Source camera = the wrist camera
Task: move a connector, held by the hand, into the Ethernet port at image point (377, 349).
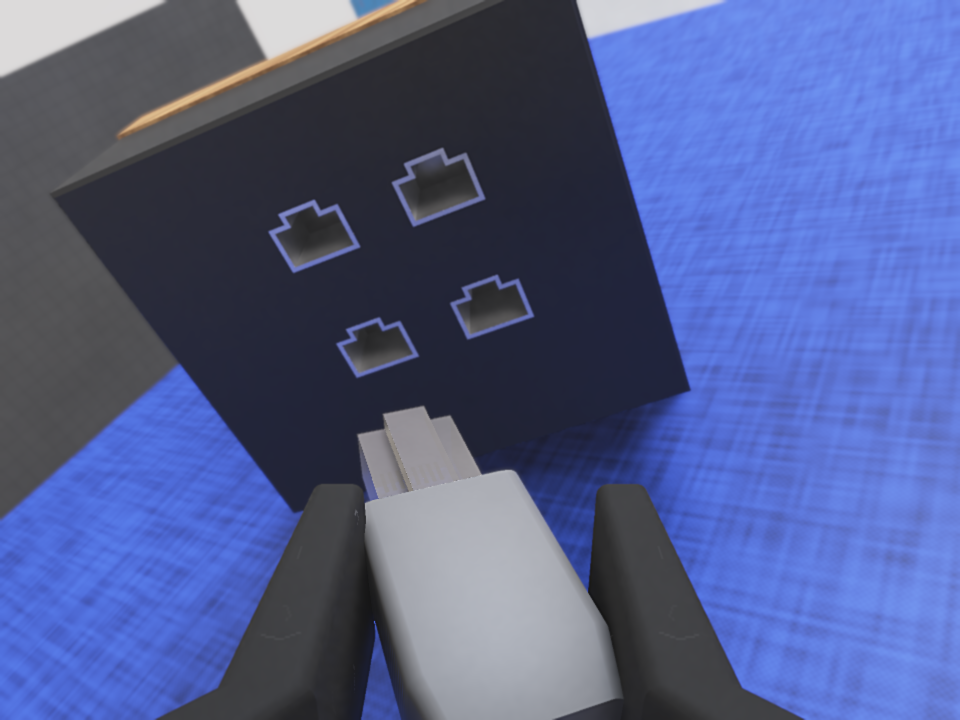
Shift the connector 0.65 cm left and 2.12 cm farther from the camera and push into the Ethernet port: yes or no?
No. Tilt the connector's tail end 17° left and 6° farther from the camera, pivoting on its tip. Roll it 22° counterclockwise, as seen from its tail end. Then make that move, and slide it straight in.

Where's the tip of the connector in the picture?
[405, 445]

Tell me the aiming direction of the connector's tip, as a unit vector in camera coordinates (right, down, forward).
[-0.33, -0.49, 0.81]

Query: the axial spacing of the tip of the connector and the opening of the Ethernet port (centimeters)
5.19 cm

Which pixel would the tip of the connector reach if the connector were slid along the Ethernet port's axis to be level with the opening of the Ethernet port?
[426, 260]

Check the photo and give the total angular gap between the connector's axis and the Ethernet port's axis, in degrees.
19°

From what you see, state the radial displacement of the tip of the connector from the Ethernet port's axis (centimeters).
2.21 cm
